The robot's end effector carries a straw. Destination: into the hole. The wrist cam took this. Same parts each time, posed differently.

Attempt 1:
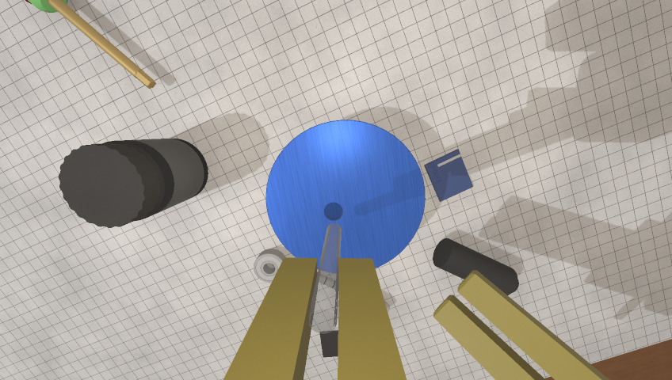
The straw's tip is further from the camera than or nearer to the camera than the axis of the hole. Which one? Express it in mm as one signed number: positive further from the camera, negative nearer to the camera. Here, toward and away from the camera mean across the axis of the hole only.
4
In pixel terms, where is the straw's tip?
[334, 229]
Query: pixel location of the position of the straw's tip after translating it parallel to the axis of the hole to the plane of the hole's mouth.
[334, 217]
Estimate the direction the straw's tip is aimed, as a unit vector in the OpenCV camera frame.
[0.04, -0.18, 0.98]

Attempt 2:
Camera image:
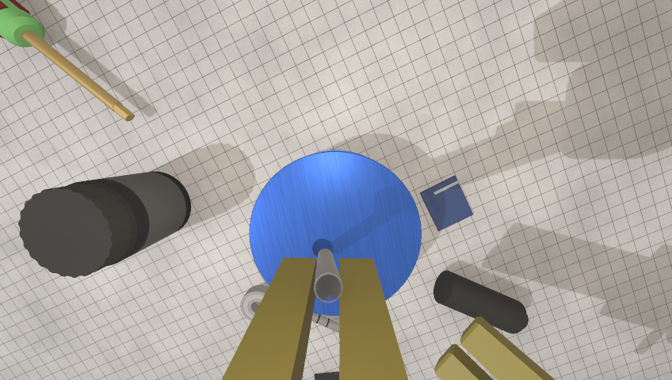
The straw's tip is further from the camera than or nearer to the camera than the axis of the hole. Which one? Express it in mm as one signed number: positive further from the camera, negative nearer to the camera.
1
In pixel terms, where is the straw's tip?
[325, 255]
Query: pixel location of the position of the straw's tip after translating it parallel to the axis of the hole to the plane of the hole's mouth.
[325, 251]
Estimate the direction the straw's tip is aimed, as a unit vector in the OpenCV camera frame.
[-0.05, 0.13, 0.99]

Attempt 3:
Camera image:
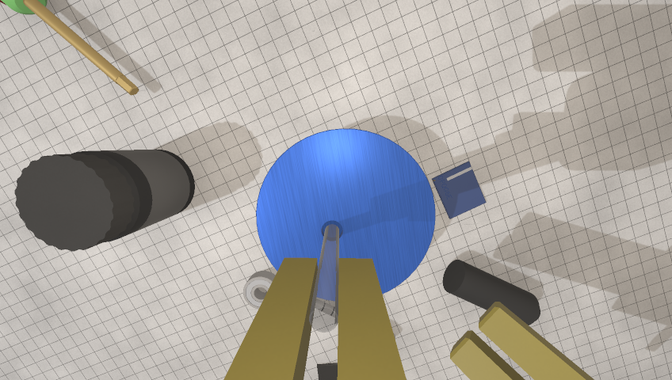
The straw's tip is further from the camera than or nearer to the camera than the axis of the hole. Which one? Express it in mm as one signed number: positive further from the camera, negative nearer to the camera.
0
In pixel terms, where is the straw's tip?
[332, 231]
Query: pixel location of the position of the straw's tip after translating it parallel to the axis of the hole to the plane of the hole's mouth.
[332, 230]
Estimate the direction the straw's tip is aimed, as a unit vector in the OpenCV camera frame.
[0.02, -0.17, 0.99]

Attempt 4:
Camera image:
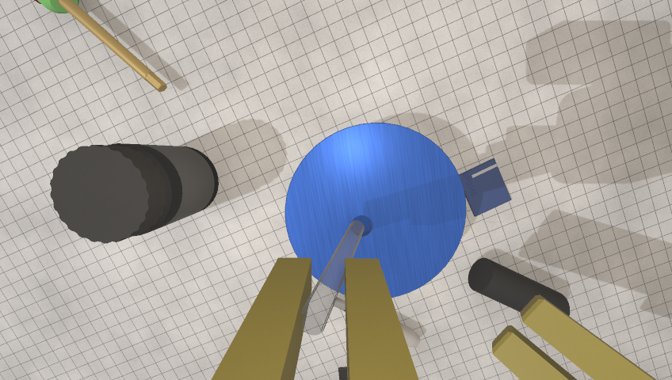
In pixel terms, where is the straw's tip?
[357, 227]
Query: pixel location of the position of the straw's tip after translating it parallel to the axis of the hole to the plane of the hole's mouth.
[356, 226]
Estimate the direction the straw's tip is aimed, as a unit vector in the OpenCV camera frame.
[0.25, -0.22, 0.94]

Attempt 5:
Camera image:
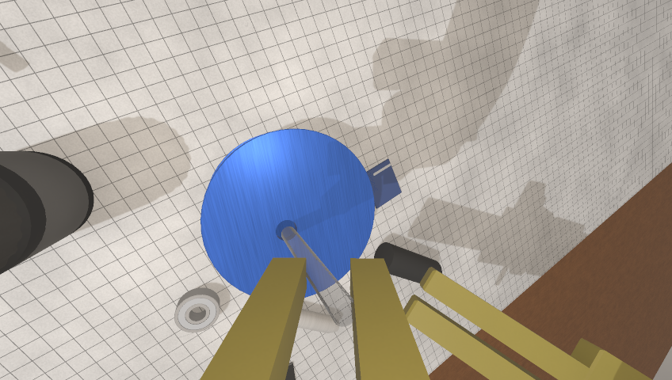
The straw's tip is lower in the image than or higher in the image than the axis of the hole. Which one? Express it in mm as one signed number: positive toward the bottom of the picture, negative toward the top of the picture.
0
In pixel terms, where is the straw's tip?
[288, 233]
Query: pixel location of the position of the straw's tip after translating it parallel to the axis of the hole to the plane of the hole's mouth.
[286, 231]
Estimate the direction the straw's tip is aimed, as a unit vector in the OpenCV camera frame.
[-0.38, -0.15, 0.91]

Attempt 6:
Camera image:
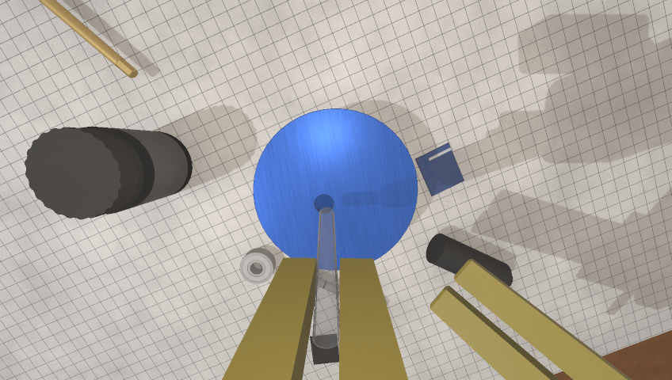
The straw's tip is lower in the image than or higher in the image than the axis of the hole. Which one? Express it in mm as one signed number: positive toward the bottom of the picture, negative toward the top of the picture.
2
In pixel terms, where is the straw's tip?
[326, 213]
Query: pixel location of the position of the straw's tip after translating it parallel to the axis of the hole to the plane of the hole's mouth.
[327, 206]
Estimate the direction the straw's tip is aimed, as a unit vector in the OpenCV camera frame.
[-0.03, -0.39, 0.92]
